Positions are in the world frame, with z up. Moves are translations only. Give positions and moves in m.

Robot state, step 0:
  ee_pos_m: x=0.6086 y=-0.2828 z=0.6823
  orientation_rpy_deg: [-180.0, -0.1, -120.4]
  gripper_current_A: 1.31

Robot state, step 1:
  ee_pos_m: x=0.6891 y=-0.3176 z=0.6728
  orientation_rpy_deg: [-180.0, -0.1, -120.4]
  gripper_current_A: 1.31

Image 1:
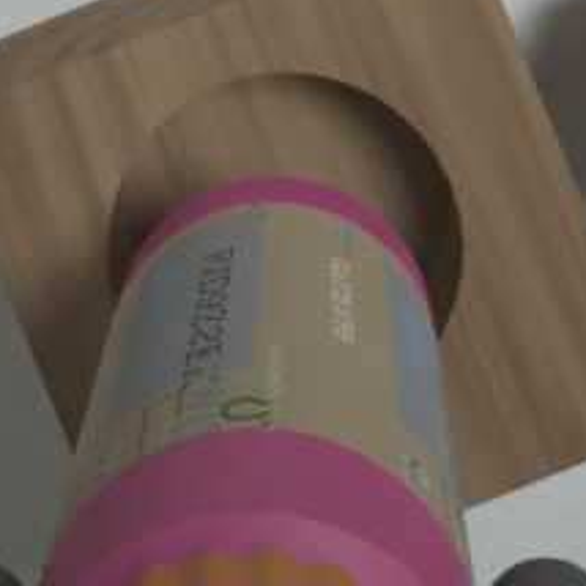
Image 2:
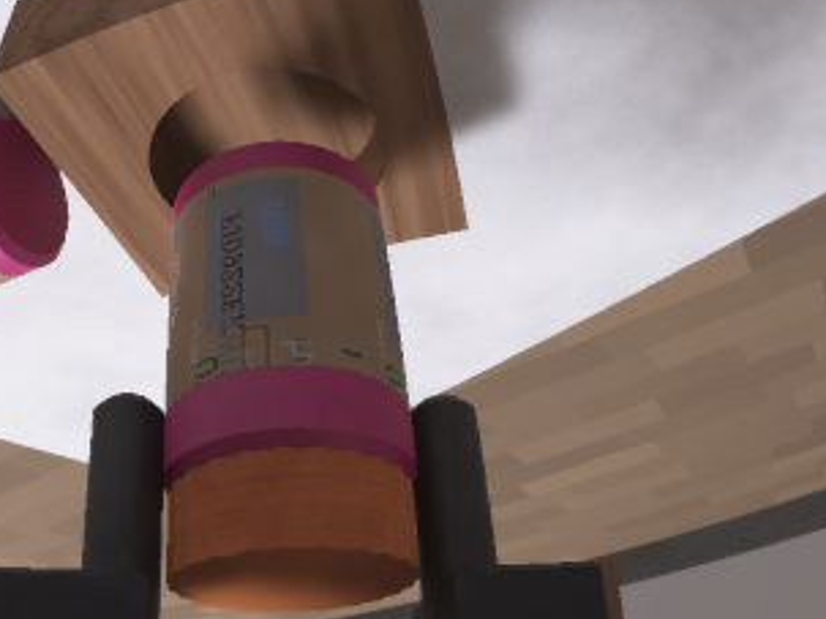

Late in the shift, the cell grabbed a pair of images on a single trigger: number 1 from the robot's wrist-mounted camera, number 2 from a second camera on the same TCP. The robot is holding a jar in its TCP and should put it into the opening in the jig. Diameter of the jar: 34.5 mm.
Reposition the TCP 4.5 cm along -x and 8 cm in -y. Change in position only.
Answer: x=-0.0450 y=-0.0800 z=0.0000
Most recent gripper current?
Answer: 1.31 A
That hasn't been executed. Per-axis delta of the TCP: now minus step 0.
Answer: x=0.0805 y=-0.0348 z=-0.0095
